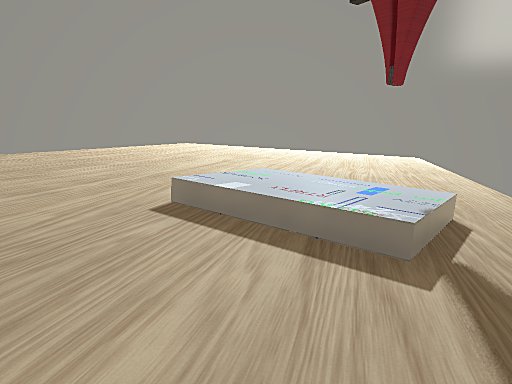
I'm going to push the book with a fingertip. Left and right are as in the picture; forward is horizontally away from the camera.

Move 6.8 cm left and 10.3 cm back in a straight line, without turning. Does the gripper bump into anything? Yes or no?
No
